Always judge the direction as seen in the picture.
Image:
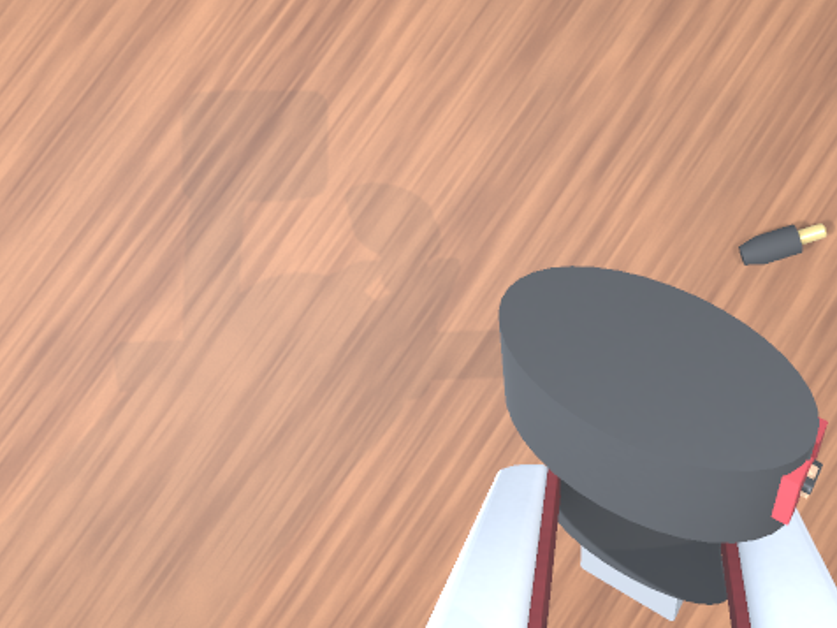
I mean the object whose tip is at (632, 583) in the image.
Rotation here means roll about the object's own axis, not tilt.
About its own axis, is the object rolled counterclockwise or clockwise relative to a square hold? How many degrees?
clockwise, 31°

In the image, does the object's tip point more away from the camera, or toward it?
away
